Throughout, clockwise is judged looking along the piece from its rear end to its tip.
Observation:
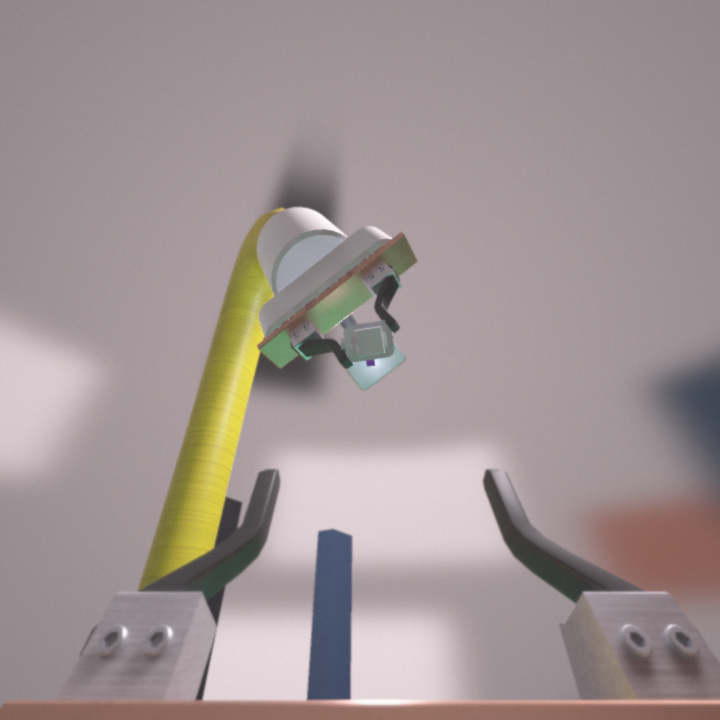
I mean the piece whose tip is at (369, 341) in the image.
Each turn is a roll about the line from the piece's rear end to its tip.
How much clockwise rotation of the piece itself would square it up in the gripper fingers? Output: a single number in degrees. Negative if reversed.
29
